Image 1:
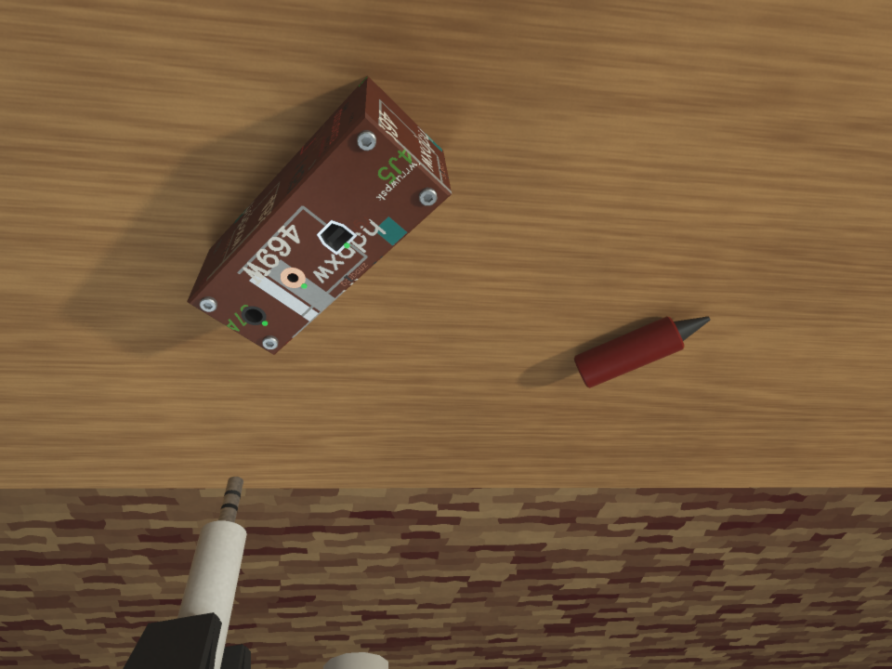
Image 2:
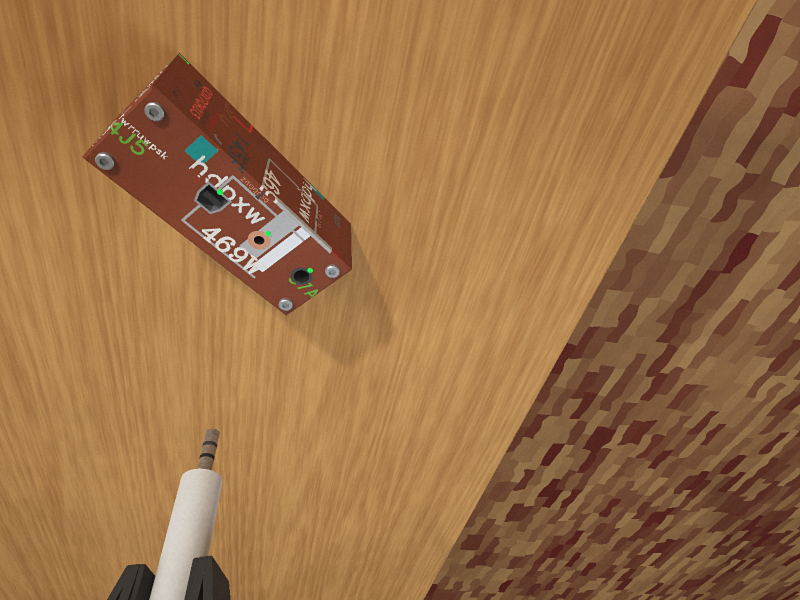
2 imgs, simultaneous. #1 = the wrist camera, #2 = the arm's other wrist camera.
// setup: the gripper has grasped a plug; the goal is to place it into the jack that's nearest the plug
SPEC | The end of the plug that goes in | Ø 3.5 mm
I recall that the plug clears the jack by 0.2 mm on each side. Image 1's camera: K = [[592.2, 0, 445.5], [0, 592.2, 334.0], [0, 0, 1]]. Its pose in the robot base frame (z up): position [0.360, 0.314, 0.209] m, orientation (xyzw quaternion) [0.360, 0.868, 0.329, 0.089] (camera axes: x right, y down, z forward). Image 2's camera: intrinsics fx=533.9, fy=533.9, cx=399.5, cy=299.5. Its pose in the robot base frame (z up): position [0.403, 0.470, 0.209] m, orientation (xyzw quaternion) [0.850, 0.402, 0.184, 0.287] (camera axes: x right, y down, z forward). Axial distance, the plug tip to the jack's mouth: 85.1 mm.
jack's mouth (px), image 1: (292, 277)
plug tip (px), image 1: (236, 479)
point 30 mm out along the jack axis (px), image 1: (281, 333)
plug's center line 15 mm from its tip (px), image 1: (222, 537)
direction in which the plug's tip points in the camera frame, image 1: [-0.08, -0.64, 0.77]
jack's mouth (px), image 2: (259, 240)
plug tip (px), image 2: (213, 431)
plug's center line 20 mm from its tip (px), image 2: (196, 503)
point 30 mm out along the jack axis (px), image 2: (248, 289)
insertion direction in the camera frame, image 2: [-0.08, -0.64, 0.77]
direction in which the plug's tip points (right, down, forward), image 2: [-0.08, -0.64, 0.77]
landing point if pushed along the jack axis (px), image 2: (255, 246)
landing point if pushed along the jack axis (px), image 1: (283, 274)

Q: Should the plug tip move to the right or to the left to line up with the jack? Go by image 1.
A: right

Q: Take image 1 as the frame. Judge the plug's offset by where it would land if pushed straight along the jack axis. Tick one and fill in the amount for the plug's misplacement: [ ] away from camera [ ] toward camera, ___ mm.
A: Toward camera, 1 mm

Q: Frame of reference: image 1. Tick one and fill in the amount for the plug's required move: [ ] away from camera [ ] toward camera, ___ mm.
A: Away from camera, 1 mm

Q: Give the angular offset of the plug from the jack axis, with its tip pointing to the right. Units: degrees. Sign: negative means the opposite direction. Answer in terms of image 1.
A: 0

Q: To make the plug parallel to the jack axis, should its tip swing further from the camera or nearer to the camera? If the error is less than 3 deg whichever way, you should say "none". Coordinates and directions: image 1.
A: none

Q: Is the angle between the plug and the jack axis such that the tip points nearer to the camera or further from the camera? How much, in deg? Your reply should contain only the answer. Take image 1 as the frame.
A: 0 deg

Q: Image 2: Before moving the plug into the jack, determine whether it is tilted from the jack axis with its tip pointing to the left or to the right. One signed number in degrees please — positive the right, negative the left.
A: 0
